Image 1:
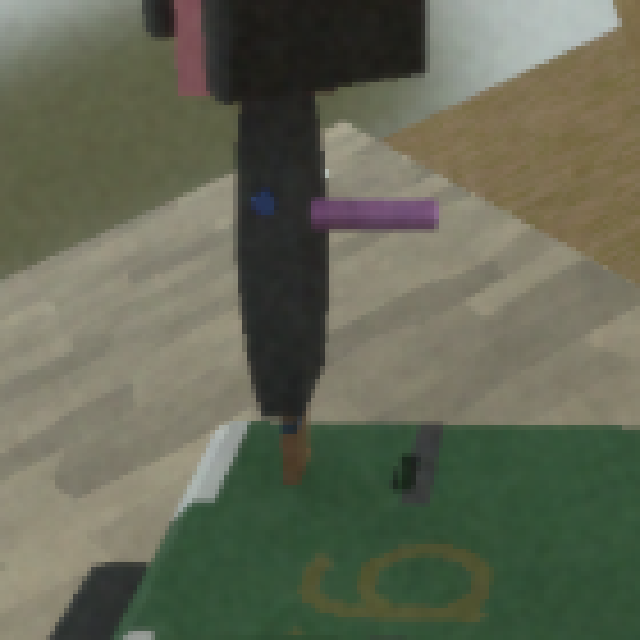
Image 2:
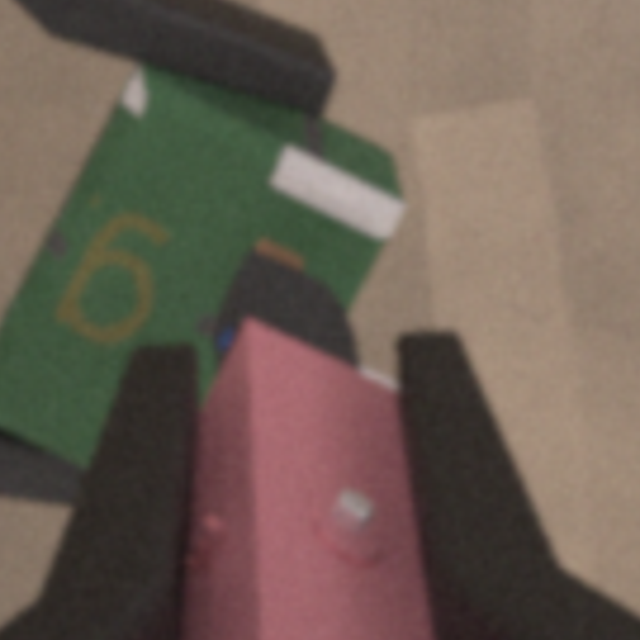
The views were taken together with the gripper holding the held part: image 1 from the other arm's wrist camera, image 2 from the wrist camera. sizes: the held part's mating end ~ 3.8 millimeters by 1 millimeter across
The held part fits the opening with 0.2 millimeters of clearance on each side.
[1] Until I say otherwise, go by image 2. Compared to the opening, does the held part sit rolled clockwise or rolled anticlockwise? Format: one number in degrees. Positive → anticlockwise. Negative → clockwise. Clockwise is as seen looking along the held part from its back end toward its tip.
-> 0.6
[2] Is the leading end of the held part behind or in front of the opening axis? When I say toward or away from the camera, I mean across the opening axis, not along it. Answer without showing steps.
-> in front
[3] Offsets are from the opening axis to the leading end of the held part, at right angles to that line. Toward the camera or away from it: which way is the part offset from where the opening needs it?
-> Toward
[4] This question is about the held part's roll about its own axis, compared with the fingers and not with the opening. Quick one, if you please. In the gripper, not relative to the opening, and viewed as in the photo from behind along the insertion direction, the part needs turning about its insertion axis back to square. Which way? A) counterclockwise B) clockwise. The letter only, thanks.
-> A
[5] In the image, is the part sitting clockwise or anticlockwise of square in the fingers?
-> clockwise
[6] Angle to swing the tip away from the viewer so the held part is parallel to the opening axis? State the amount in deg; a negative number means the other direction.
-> 0.7
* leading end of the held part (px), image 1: (297, 470)
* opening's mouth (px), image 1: (406, 472)
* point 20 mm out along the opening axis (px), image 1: (393, 185)
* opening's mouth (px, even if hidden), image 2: (243, 329)
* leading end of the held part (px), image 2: (279, 252)
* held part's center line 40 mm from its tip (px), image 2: (300, 533)
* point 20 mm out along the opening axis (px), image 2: (235, 454)
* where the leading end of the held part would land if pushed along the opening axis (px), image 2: (279, 251)
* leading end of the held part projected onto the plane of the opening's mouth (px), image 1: (297, 473)
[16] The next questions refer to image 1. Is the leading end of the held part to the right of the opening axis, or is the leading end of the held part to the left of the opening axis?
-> left
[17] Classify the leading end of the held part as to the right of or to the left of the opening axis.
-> left
